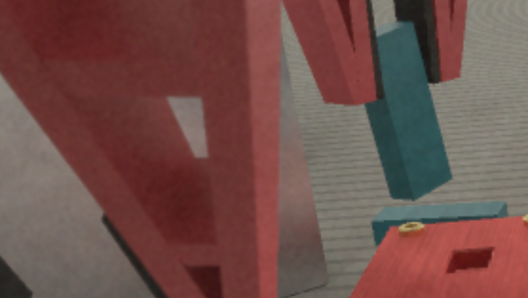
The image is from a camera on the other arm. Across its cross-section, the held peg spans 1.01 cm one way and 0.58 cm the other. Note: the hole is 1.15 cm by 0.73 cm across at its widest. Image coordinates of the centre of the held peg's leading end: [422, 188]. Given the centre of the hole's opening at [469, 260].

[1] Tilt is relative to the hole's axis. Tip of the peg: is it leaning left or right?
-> Right.

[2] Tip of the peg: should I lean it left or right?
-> Left.

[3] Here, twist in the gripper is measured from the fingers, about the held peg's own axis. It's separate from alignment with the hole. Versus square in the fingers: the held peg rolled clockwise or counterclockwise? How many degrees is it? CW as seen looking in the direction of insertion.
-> 0°

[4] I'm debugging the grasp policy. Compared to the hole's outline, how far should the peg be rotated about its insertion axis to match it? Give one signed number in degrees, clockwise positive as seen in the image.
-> -35°

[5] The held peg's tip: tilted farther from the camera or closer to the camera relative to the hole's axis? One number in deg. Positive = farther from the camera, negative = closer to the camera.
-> 3

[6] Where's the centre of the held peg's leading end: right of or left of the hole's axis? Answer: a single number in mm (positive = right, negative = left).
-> -6.3

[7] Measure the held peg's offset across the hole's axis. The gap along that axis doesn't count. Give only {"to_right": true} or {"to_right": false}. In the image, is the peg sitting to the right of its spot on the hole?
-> {"to_right": false}

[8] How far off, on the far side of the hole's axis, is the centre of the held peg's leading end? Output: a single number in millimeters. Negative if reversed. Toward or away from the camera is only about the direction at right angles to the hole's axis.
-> 6.8

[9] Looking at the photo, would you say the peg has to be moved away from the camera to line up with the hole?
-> No

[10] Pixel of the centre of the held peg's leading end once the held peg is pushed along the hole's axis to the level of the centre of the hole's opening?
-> [432, 252]

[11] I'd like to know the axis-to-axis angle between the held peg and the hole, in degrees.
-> 7°

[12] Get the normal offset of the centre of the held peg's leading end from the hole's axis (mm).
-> 9.3 mm
